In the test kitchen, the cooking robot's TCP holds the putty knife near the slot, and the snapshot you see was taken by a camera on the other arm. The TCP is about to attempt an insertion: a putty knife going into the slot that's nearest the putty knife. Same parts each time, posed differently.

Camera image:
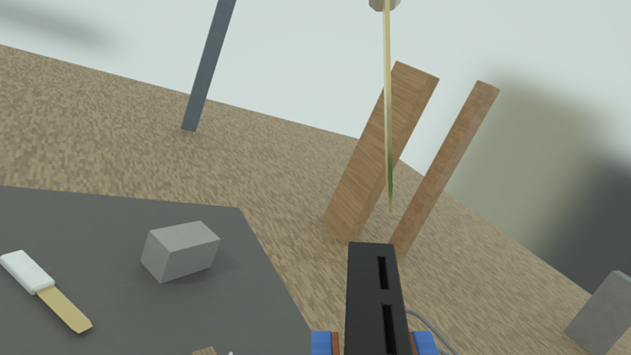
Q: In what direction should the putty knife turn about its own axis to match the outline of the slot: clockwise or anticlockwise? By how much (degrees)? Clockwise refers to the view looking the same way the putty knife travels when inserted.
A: 2° anticlockwise

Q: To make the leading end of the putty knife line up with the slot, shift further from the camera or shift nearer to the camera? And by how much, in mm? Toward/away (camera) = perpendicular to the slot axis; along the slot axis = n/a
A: 6 mm nearer

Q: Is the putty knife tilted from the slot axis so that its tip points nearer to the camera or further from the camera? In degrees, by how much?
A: 18° nearer

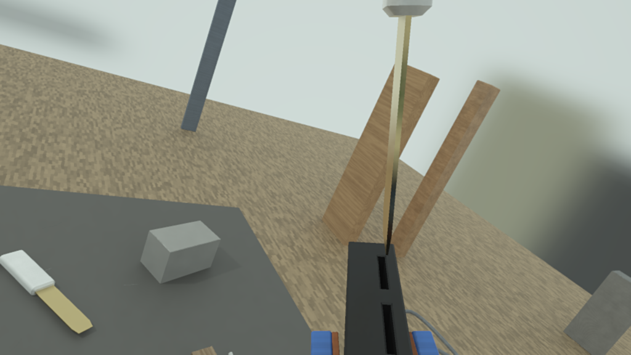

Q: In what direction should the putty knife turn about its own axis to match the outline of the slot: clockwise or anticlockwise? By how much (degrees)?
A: 0°

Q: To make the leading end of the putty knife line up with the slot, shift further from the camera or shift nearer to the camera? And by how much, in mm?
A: 0 mm

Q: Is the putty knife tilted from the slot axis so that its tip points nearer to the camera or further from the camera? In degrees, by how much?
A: 0°

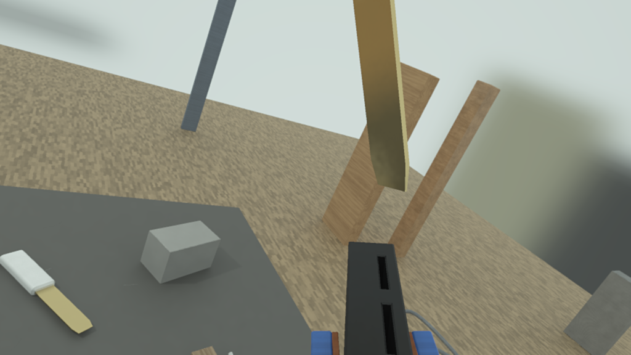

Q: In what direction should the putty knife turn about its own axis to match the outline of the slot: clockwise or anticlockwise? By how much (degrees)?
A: 32° clockwise

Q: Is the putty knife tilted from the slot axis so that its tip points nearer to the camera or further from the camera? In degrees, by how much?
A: 7° nearer

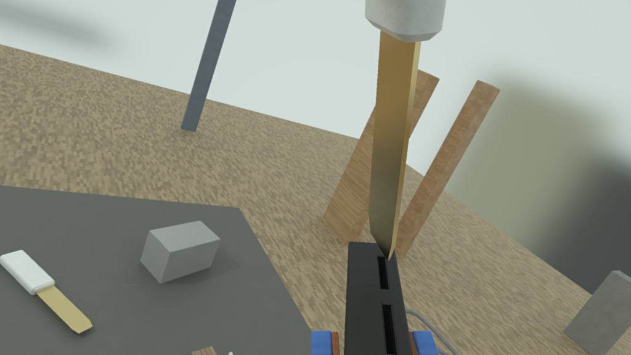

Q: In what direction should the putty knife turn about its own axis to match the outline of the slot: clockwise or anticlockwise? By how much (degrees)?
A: 22° clockwise

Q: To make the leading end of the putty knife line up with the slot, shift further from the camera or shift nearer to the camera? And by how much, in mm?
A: 1 mm nearer

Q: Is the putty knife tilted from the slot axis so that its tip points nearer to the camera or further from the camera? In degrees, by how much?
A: 13° further

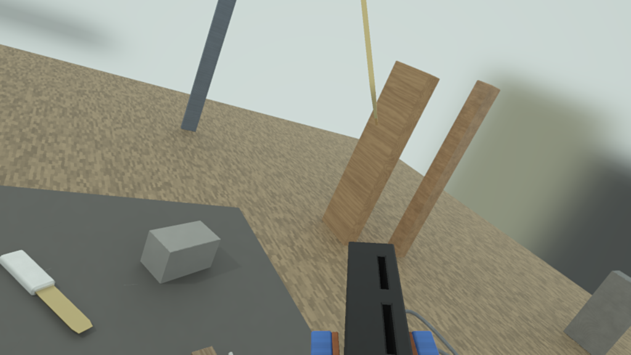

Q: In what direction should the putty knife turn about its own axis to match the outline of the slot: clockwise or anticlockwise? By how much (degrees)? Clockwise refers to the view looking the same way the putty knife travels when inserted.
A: 3° anticlockwise

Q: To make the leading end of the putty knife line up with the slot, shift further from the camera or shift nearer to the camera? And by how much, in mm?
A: 4 mm further

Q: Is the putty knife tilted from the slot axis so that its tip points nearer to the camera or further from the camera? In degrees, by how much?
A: 21° nearer
